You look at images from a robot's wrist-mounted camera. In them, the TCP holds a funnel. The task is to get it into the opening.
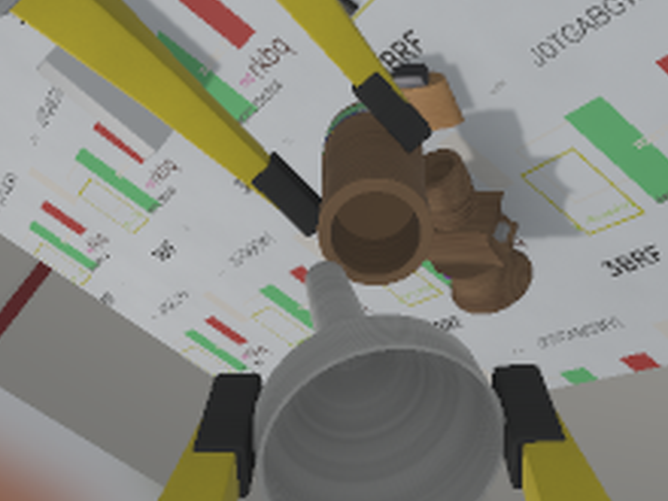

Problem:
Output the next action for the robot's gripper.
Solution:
Tilt the funnel's tail end 11° left, pivoting on its tip. Move the funnel 11.4 mm right and 11.7 mm towards the camera. Then slide it straight in.
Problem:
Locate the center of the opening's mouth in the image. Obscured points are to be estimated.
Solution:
(375, 234)
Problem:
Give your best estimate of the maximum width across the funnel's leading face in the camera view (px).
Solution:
42
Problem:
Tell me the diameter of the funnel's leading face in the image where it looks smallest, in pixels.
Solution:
37
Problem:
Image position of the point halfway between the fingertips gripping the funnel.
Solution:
(377, 391)
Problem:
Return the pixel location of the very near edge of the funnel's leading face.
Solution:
(325, 261)
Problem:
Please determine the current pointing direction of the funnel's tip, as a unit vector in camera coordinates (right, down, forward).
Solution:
[-0.21, -0.36, 0.91]
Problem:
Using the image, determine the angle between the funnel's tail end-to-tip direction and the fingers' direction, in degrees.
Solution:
11
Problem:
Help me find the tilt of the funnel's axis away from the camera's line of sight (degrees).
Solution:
27
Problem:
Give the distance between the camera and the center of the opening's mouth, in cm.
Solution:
19.2 cm
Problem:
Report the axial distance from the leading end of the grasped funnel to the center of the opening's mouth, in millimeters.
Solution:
1.1
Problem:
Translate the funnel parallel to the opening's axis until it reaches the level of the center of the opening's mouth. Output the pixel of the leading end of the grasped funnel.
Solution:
(325, 278)
